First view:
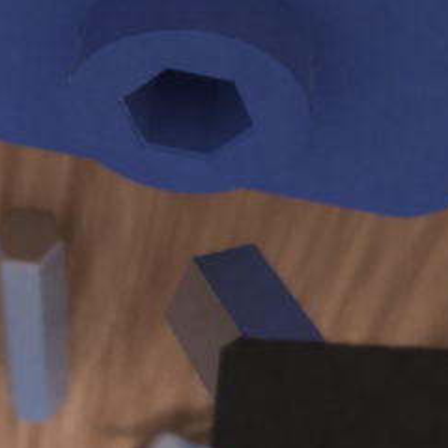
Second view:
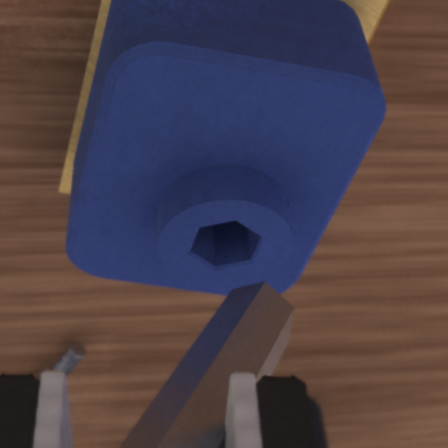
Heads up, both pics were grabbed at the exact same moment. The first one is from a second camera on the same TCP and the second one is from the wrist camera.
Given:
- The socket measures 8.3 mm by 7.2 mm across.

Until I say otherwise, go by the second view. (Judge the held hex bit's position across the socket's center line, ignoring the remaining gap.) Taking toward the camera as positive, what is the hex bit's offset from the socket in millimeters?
2.8 mm

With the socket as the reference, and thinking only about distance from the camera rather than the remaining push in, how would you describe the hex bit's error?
Closer to the camera than the target

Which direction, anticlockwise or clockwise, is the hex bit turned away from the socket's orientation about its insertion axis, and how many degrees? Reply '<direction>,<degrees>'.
anticlockwise,12

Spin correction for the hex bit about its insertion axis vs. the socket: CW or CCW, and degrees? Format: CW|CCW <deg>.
CW 12
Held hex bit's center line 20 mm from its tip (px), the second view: (191, 427)
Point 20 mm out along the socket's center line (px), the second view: (239, 412)
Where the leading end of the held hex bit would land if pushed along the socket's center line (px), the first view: (239, 147)
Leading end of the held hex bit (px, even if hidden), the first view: (223, 296)
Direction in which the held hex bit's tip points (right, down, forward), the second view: [0.41, -0.21, 0.89]
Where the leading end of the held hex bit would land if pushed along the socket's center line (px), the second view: (251, 227)

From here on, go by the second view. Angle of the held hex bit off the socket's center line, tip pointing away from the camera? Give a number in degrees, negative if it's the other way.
28

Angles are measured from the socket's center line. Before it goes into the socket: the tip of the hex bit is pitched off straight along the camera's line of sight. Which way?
Away from the lens

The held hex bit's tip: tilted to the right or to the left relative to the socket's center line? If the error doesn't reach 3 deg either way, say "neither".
Right
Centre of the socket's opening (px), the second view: (225, 246)
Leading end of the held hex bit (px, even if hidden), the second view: (261, 312)
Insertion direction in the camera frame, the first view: [0.01, -0.63, 0.78]
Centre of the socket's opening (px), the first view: (188, 115)

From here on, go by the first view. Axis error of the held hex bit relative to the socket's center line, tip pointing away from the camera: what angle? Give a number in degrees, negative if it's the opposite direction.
27

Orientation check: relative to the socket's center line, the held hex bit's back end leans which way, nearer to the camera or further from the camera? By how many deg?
Nearer, 27 deg
